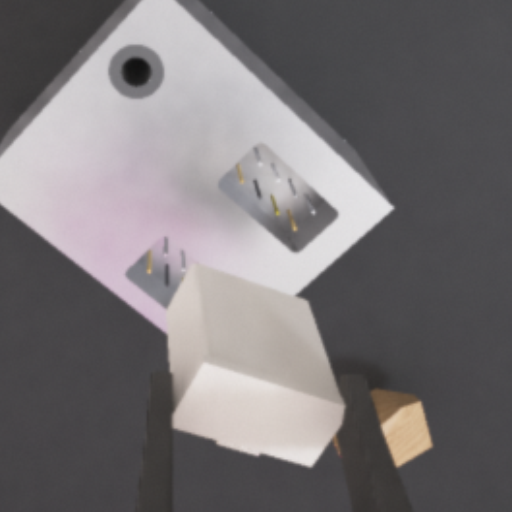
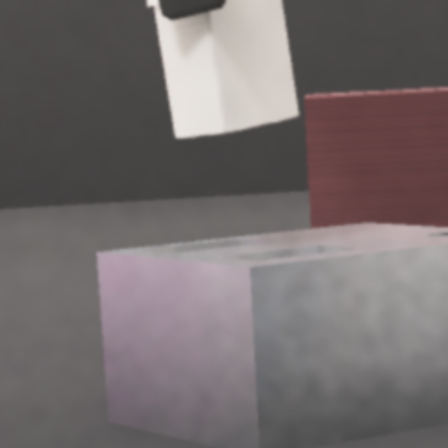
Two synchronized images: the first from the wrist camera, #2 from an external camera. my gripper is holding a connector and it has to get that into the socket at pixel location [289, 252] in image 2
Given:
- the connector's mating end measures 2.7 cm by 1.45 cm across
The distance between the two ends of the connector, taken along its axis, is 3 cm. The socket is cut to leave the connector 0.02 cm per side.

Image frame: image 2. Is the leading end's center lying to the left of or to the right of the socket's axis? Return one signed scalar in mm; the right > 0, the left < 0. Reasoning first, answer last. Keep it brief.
Leading end at [238, 127], socket at [289, 252]
Gap along the axis ≈ 26.2 mm
Pushed straight in, it lands at [244, 248]
Its miss has a component of 44.8 px to the left
Scale that way ≈ 4.66 px/mm
Offset = 44.8 / 4.66 = 9.6 mm
So: -9.6
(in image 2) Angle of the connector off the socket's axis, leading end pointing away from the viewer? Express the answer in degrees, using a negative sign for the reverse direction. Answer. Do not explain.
1
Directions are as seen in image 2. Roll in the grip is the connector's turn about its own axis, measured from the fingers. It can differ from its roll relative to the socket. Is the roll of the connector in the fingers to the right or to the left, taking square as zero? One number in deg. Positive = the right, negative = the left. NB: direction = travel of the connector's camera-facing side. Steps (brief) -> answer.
Across its leading end, its midline runs from [212, 130] to [264, 124]
Square in the fingers, that would run from [206, 131] to [270, 122]
So it's rolled about 23° to the left
So: -23
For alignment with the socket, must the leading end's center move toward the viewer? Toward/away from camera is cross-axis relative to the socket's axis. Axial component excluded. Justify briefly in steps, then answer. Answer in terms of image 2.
Image 2: leading end at [238, 127], socket at [289, 252]
Image 1: leading end at [237, 307], socket at [278, 199]
Let g be the gap along the axis, d the offset away from image 2's camera, and s the offset to the right in image 2
s ≈ -9.6 mm
In image 2 it looks 27.4 mm out along the axis: 1.0 g + 0.09 d = 27.4
In image 1 it looks -15.3 mm across the axis (right is positive): -0.99 d + 0.12 s = -15.3
Solving: g = 26.1 mm, d = 14.3 mm
So: yes
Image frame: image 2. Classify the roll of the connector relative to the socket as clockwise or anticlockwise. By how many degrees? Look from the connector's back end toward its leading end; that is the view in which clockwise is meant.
19° anticlockwise
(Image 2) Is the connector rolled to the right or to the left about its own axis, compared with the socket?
right
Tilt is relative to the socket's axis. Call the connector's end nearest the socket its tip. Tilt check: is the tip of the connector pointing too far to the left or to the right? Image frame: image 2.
right
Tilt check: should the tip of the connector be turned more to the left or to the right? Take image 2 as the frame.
left
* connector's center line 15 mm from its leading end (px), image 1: [247, 357]
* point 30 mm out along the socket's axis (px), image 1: [300, 262]
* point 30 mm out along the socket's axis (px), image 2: [282, 108]
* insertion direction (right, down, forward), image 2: [0.05, 0.98, 0.21]
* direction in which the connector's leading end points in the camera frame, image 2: [0.15, 0.96, 0.23]
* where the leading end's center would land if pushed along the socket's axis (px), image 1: [227, 248]
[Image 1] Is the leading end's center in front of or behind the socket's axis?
behind
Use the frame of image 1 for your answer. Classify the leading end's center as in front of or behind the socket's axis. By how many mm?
9.3 mm behind
